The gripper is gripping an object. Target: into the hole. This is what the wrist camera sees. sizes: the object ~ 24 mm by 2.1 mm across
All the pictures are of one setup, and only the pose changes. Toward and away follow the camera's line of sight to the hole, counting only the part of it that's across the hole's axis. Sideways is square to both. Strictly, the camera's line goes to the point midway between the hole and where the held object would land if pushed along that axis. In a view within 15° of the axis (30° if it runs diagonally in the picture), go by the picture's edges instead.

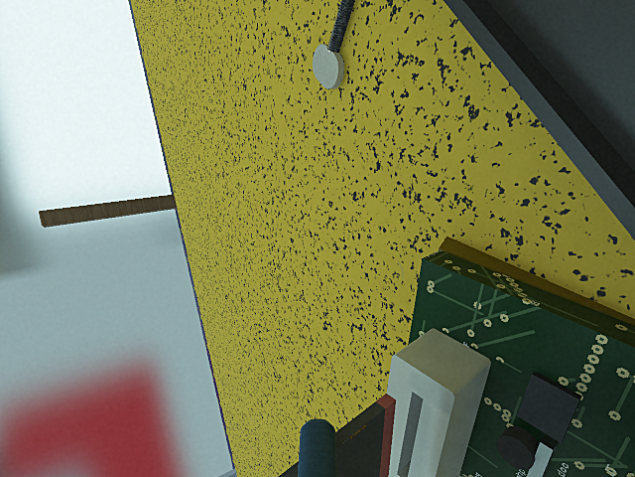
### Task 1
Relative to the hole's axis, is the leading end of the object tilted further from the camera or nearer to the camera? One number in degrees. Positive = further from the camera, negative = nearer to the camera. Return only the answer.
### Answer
0
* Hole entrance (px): x=409, y=439
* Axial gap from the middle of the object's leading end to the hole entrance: 9.1 mm

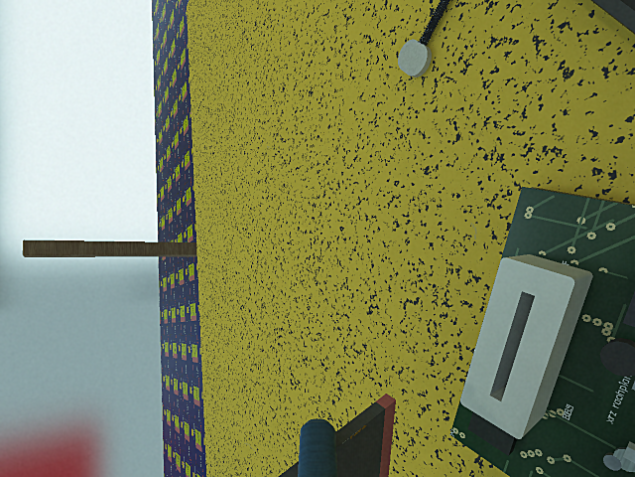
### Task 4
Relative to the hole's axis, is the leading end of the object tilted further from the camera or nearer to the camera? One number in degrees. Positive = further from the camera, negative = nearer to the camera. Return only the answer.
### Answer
-11
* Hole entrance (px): x=511, y=347
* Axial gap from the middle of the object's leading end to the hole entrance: 27.4 mm

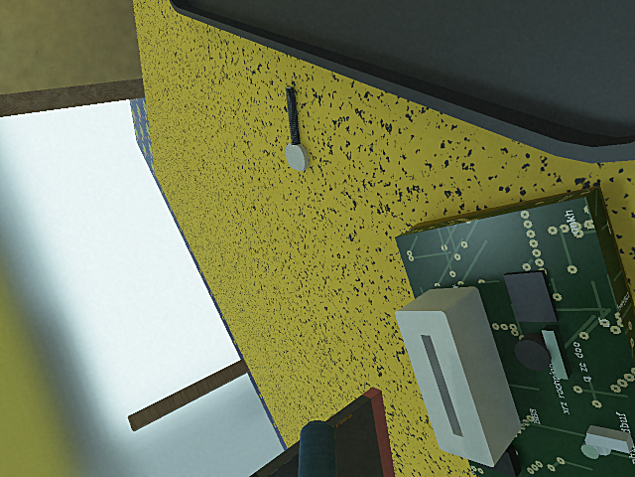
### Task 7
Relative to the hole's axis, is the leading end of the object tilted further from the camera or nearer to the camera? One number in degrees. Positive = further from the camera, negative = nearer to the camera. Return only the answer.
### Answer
3
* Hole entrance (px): x=442, y=385
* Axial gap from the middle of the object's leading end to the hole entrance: 21.7 mm

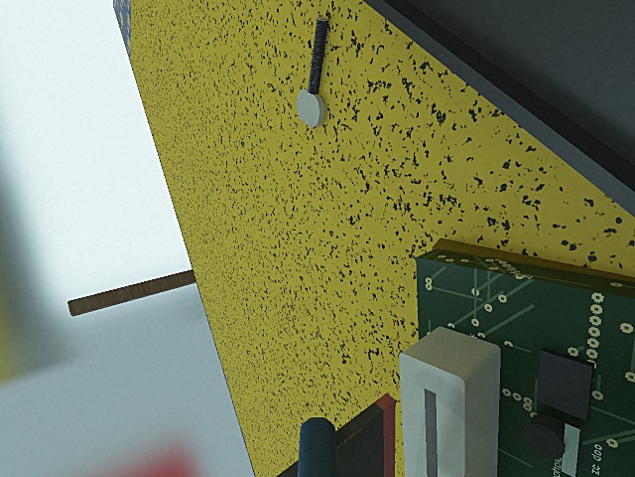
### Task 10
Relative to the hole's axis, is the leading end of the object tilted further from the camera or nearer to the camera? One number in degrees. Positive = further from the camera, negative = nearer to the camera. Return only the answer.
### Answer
-7
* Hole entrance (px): x=431, y=443
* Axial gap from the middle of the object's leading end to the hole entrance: 10.1 mm

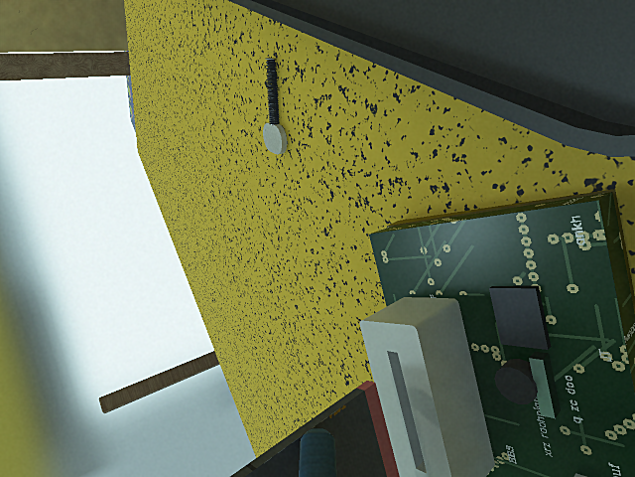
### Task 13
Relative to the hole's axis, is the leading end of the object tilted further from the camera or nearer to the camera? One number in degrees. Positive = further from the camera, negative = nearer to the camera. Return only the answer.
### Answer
0
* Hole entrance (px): x=406, y=412
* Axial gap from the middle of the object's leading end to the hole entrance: 5.6 mm

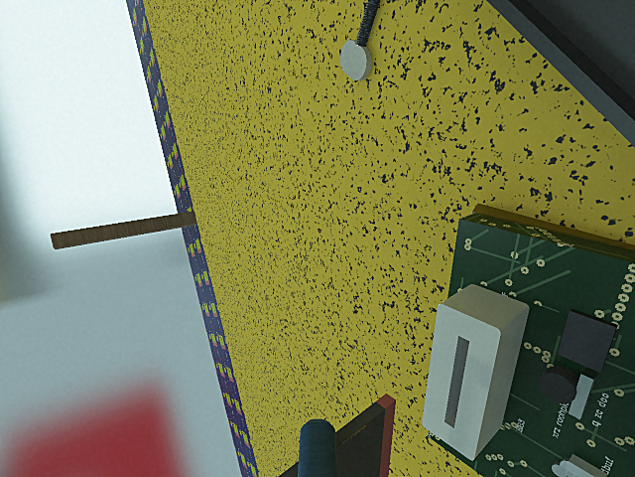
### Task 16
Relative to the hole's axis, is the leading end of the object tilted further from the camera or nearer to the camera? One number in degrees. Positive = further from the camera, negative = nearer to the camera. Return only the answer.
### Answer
0
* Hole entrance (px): x=456, y=384
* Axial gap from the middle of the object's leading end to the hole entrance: 24.4 mm

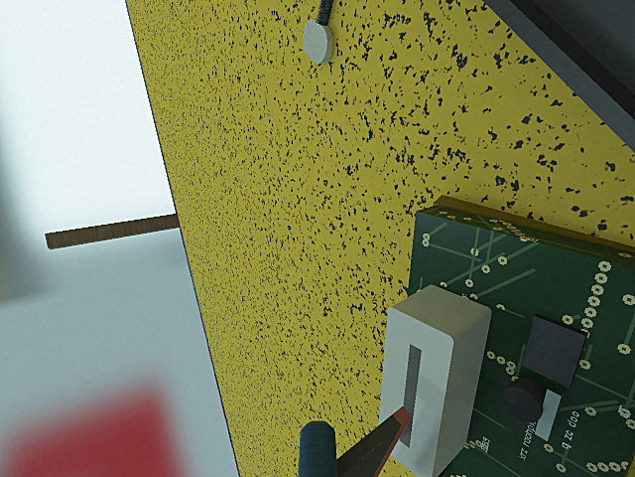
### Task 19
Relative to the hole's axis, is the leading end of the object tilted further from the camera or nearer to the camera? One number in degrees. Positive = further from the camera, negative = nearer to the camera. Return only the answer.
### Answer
1
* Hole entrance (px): x=409, y=398
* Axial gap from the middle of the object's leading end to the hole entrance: 8.5 mm

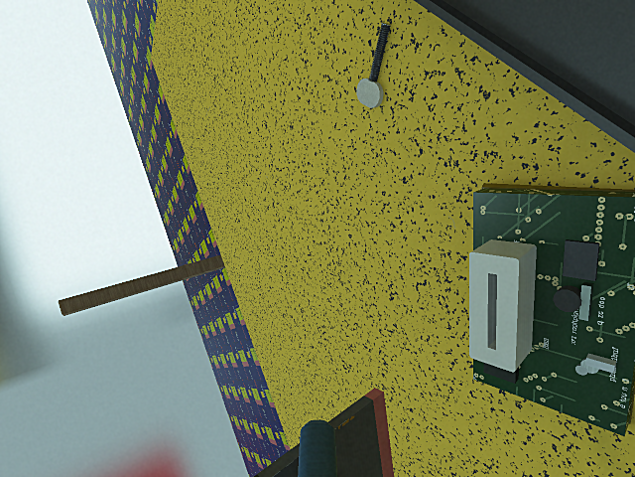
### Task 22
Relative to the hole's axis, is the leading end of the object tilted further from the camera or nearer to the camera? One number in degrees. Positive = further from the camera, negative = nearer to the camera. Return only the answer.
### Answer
-1
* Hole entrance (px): x=492, y=312
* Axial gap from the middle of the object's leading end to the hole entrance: 60.1 mm
